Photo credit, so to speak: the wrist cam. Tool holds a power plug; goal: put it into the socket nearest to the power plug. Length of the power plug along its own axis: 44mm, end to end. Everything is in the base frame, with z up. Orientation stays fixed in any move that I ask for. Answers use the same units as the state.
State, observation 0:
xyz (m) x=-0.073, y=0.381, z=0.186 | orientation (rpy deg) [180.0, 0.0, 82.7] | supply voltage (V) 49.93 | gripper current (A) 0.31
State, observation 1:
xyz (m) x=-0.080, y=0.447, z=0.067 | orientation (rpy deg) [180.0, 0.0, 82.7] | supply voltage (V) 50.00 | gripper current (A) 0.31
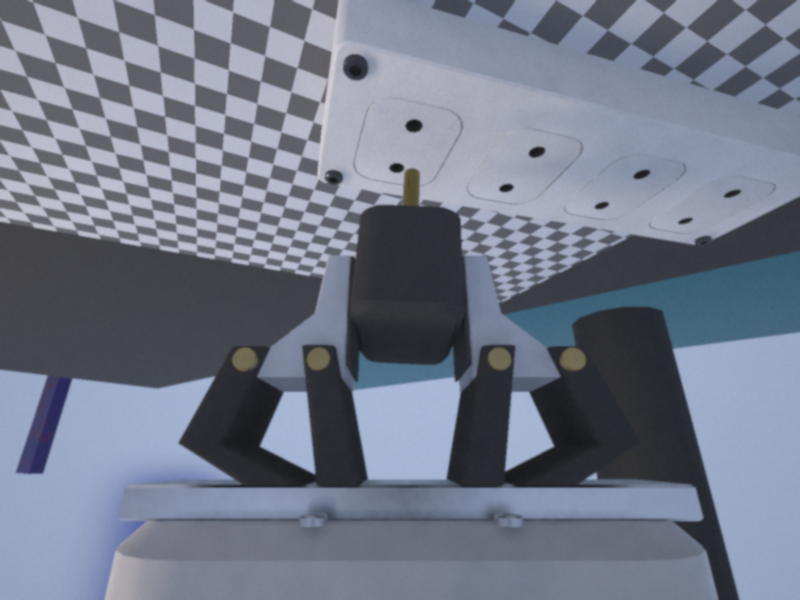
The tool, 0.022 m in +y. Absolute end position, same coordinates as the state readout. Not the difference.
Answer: x=-0.080, y=0.469, z=0.067
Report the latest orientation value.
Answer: [180.0, 0.0, 82.7]
